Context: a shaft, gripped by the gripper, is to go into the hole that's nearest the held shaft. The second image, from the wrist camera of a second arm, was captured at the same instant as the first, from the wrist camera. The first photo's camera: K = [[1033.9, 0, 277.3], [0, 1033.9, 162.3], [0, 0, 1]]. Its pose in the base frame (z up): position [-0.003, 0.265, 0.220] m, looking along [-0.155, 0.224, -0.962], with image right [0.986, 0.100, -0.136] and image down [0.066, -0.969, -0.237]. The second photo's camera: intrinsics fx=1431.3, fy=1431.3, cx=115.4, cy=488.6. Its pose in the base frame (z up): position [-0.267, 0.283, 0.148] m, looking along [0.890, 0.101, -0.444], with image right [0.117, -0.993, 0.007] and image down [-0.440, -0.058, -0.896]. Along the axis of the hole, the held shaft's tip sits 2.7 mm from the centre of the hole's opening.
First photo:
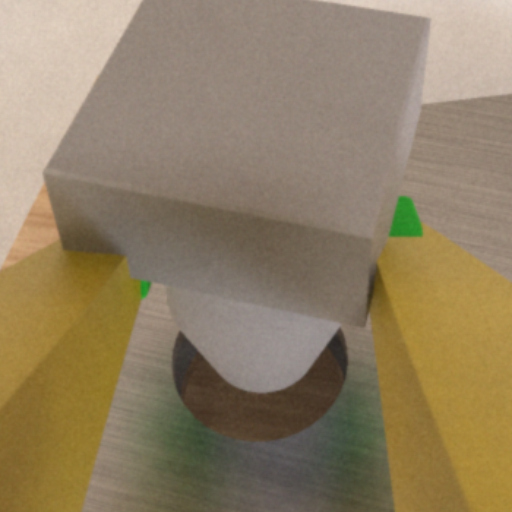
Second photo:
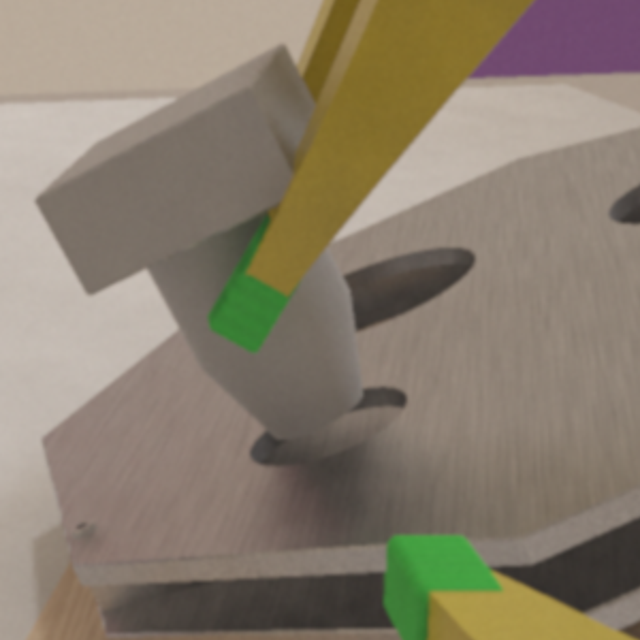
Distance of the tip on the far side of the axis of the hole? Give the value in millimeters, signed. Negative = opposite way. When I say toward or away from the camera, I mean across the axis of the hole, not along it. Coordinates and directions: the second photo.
0.6
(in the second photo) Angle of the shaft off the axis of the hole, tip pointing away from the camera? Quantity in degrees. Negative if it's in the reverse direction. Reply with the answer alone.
-1
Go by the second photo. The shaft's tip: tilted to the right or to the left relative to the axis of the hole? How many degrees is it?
right, 6°
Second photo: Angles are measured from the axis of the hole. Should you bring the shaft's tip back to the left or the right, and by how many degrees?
The left, 6°
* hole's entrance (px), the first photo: (259, 357)
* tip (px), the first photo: (262, 345)
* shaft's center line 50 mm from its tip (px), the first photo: (252, 134)
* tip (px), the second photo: (317, 412)
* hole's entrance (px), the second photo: (327, 425)
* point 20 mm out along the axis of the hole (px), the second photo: (287, 324)
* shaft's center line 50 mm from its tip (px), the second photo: (186, 161)
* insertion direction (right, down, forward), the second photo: [0.39, 0.86, 0.32]
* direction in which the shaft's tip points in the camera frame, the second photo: [0.48, 0.83, 0.29]
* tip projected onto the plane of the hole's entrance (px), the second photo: (322, 426)
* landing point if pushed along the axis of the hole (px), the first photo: (263, 353)
